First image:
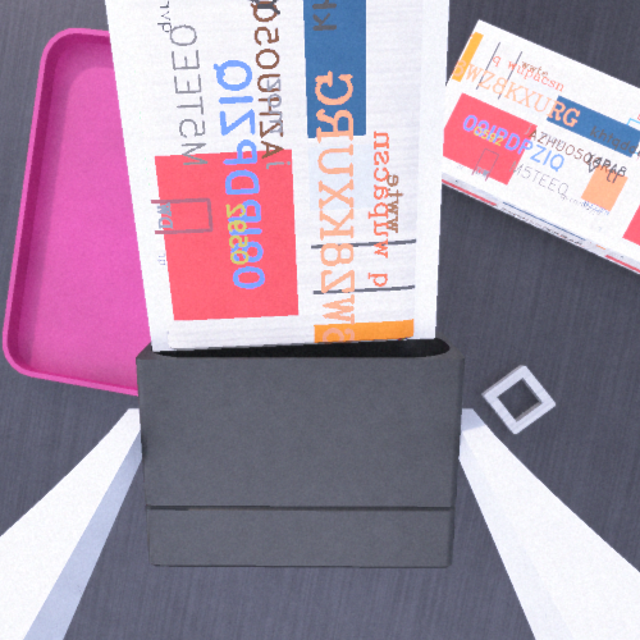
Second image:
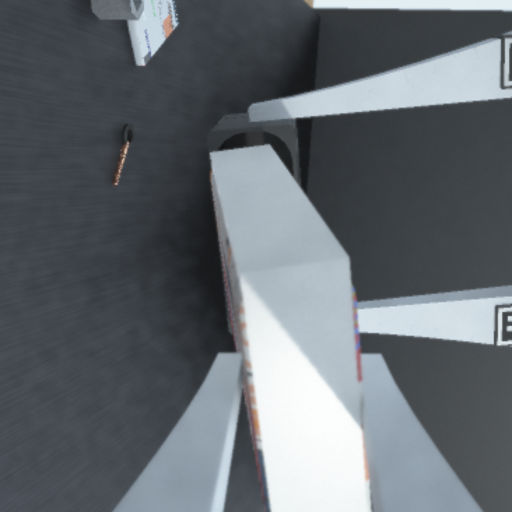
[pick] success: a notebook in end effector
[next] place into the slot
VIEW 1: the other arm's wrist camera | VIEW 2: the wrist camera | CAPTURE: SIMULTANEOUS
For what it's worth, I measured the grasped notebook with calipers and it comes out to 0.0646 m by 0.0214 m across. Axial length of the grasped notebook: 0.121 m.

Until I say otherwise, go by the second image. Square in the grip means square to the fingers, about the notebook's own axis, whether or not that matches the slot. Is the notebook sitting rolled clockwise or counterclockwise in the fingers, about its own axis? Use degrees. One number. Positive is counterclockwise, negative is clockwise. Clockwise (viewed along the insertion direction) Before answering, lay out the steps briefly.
Across its tip, its midline runs from (222,248) to (280,240)
Square in the fingers, that would run from (222,245) to (280,242)
So it's rolled about 5° counterclockwise
Final answer: 5
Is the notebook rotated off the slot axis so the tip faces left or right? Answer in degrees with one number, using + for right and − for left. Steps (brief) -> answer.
Tip at (251,244)
50 mm back along its center line: (268,295)
If it were straight, that would be at (240,292)
The difference has a component of 28.4 px right
At about 3.6 px/mm, that's 28.4 / 3.6 = 7.9 mm
Its back end leans asin(7.9 / 50) = 9° that way, so its tip points left
Final answer: -9
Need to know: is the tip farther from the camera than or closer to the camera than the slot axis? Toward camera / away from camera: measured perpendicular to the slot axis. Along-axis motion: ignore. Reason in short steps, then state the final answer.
The second image: tip at (251,244), slot at (259,235)
The first image: tip at (290,329), slot at (299,344)
Let g be the gap along the axis, d the offset away from the second image's camera, and s the offset to the right in the second image
s ≈ -2.1 mm
In the second image it looks 3.5 mm out along the axis: 0.26 g + 0.97 d + 0.02 s = 3.5
In the first image it looks 3.5 mm out along the axis: 0.97 g + 0.07 d - 0.21 s = 3.5
Solving: g = 2.9 mm, d = 2.9 mm
Final answer: farther
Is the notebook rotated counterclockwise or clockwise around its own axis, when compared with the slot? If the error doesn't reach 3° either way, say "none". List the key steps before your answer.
Across its tip, its midline runs from (222,248) to (280,240)
Matched to the slot, that would run from (222,247) to (280,240)
So it's rolled about 1° counterclockwise
Final answer: none
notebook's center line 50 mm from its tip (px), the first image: (279,105)
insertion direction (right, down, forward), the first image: [0.01, 0.97, 0.26]
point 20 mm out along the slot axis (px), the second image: (256,251)
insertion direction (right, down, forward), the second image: [0.06, -0.36, 0.93]
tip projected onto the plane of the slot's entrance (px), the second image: (252,242)
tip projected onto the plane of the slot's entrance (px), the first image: (290,341)
